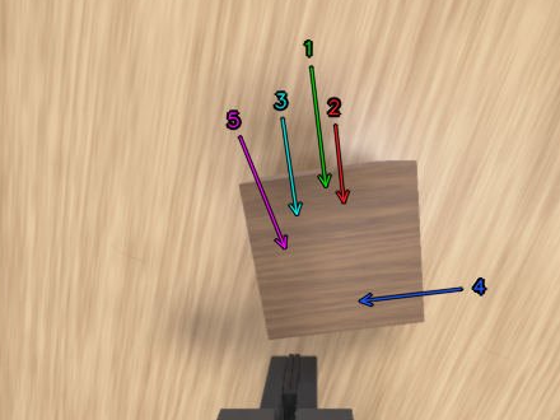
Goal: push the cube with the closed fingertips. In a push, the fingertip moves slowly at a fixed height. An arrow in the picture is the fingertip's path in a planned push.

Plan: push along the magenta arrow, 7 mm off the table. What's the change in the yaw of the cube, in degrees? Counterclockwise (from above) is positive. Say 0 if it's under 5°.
41
